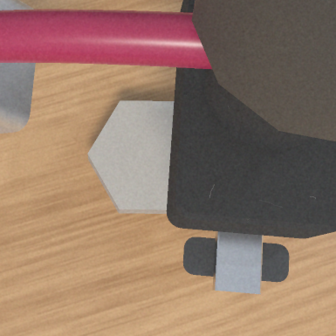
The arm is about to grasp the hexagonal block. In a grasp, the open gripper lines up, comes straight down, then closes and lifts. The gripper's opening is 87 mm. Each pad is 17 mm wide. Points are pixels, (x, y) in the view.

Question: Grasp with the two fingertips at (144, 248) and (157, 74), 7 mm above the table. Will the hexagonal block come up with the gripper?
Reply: Yes
